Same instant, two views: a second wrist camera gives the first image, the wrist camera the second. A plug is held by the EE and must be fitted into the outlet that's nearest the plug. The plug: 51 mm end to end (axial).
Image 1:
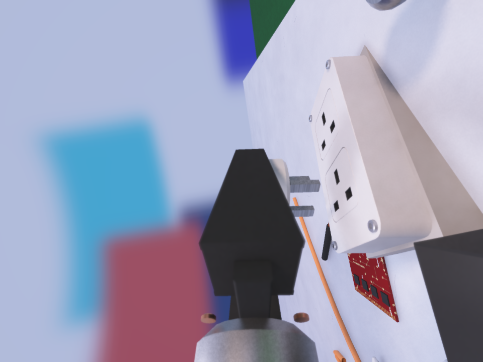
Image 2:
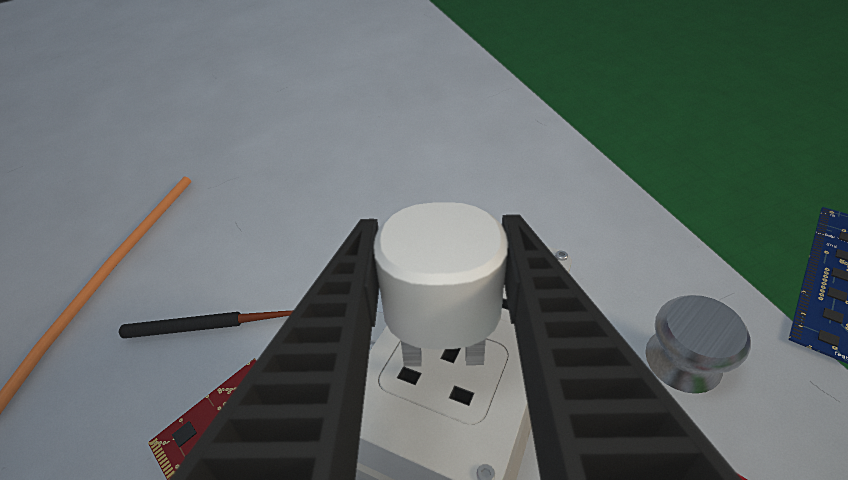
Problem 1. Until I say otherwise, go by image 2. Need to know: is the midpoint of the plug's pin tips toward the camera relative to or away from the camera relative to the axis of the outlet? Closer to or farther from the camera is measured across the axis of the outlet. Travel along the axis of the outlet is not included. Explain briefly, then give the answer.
Image 2: tip at (443, 340), outlet at (444, 366)
Image 1: tip at (312, 188), outlet at (339, 186)
Let g be the gap along the axis, d the offset away from image 2's camera, and s the offset to the right in image 2
s ≈ -0.3 mm
In image 2 it looks 9.2 mm out along the axis: 0.57 g + 0.82 d = 9.2
In image 1 it looks 16.0 mm out along the axis: 0.93 g + 0.27 d - 0.24 s = 16.0
Solving: g = 17.4 mm, d = -0.9 mm
=> toward
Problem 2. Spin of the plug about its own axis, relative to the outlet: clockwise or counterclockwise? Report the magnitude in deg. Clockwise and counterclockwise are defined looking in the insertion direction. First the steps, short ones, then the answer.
Across its tip, its midline runs from (405, 341) to (481, 339)
Matched to the outlet, that would run from (409, 328) to (479, 352)
So it's rolled about 24° counterclockwise
=> 24 deg counterclockwise
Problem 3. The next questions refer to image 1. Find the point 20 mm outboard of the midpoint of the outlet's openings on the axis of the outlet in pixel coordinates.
(308, 187)
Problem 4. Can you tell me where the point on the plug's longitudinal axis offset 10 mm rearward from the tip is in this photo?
(297, 189)
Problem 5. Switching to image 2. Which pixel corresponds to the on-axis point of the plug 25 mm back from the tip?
(441, 293)
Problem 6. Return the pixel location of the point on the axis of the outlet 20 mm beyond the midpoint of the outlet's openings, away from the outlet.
(443, 334)
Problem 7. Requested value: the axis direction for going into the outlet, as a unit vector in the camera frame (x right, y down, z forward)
[0.04, 0.77, 0.64]
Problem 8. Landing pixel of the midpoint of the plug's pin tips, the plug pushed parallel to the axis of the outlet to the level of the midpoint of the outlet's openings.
(443, 368)
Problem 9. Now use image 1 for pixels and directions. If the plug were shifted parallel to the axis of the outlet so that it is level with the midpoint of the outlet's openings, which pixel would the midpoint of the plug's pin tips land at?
(339, 188)
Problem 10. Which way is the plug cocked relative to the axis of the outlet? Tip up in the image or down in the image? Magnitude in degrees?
0 deg
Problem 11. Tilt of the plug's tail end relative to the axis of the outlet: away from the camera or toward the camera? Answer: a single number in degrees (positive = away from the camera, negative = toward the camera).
0
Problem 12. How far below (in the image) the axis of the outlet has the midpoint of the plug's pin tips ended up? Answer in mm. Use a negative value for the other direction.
0.8
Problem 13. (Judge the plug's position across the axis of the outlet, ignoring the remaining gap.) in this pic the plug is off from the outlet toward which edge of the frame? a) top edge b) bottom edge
b
